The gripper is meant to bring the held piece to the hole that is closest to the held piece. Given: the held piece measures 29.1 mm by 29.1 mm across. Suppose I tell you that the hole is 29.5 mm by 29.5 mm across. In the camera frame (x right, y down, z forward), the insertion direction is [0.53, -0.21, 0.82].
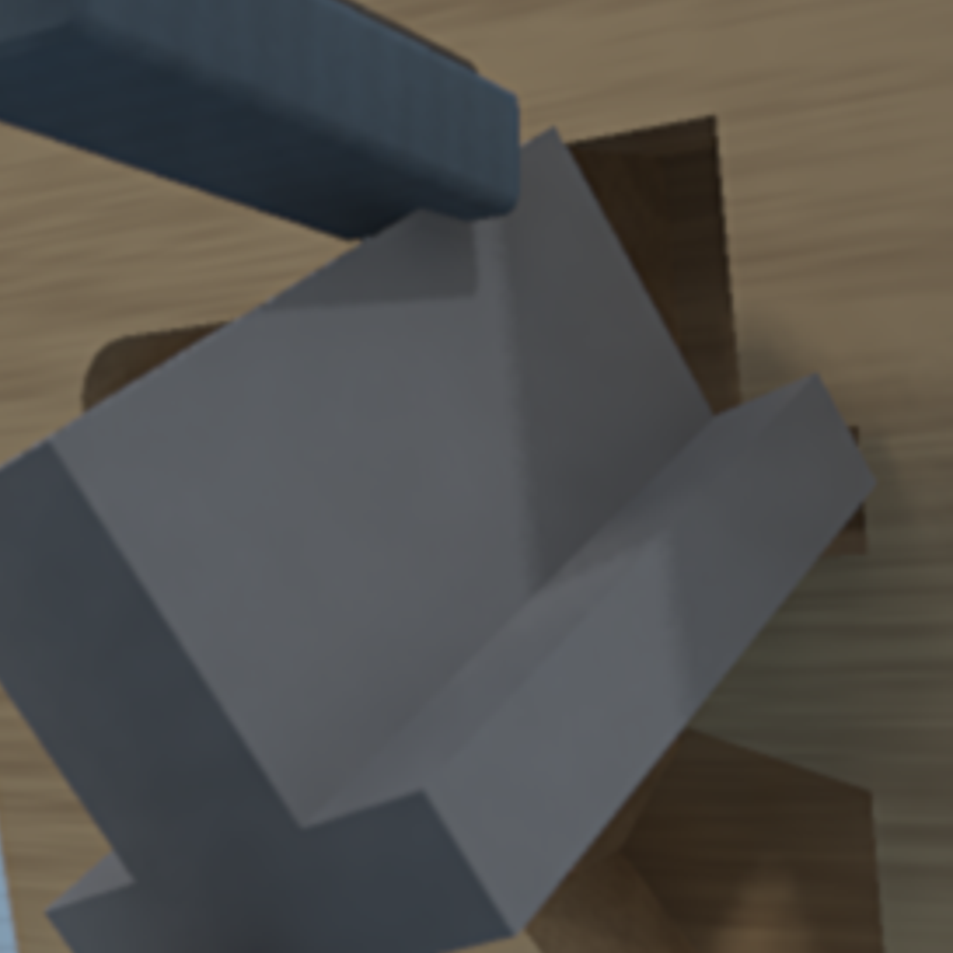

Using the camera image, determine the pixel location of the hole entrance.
(649, 351)
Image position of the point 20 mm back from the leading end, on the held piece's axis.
(442, 492)
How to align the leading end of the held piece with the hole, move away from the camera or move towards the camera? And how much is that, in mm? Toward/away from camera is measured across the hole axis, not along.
1.1 mm towards
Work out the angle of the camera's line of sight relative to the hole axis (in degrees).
28.0
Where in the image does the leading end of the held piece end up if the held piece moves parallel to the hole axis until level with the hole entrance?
(636, 361)
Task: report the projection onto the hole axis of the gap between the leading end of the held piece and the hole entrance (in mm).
6.4
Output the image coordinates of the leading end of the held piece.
(591, 366)
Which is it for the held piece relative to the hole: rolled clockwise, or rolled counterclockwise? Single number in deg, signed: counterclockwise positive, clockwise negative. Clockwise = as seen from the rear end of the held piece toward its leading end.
+16.6
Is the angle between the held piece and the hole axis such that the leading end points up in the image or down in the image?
up
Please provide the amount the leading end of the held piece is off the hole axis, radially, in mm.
1.2
